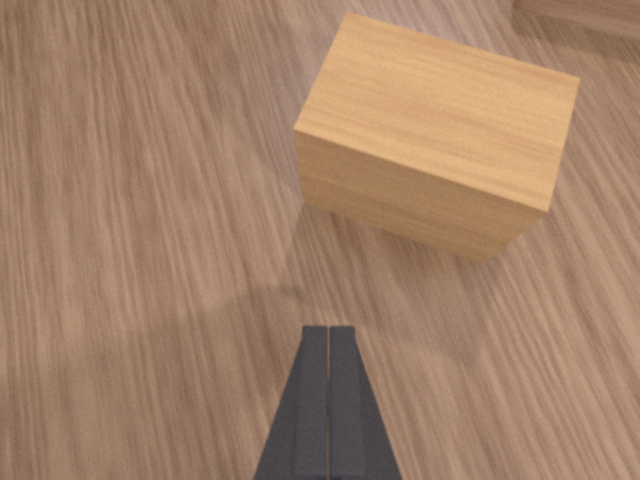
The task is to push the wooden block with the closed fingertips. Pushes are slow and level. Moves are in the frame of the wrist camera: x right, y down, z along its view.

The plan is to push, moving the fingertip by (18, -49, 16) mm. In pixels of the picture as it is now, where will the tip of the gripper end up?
(388, 165)

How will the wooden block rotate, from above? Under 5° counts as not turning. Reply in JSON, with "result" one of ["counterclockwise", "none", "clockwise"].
{"result": "clockwise"}
